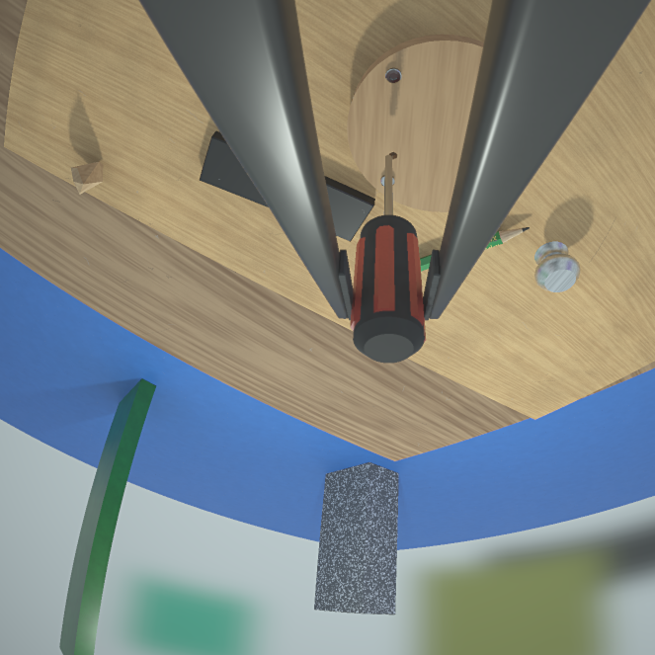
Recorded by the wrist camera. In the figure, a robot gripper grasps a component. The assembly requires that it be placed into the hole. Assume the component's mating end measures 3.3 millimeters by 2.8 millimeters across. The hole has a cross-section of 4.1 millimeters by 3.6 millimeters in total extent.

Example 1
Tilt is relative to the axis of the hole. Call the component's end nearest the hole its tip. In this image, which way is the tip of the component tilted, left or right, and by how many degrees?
Left, 2 degrees

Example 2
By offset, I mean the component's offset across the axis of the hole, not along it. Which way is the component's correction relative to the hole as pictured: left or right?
Right

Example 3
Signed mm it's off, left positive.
2.0 mm

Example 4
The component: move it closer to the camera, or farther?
Farther

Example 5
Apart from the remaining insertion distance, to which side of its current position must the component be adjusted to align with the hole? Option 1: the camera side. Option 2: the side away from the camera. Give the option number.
2
